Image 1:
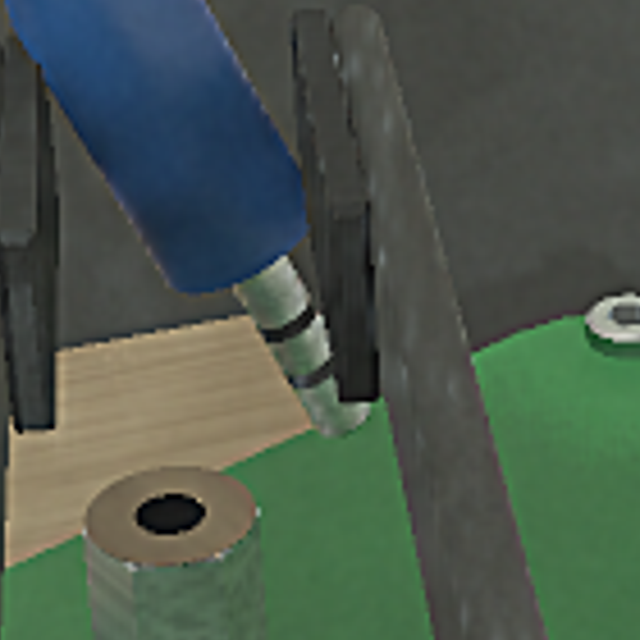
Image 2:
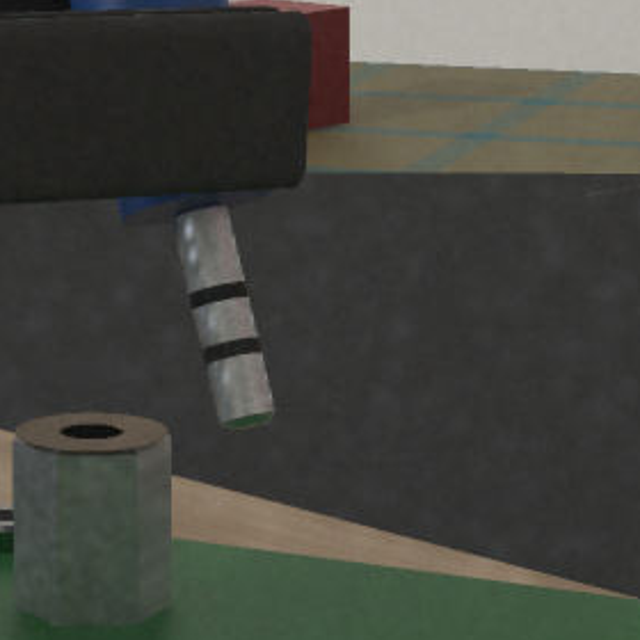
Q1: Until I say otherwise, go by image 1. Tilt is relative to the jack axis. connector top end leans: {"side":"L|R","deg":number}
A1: {"side":"L","deg":23}
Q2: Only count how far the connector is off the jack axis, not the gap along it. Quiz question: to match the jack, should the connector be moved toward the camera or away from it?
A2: Toward it
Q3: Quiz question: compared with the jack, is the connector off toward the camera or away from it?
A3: Away from it
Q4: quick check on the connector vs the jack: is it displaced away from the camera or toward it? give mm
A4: away from the camera, 5.0 mm
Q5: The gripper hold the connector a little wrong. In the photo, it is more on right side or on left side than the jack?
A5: Right side
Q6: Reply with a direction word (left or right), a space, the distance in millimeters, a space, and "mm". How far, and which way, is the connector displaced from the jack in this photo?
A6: right 10.5 mm
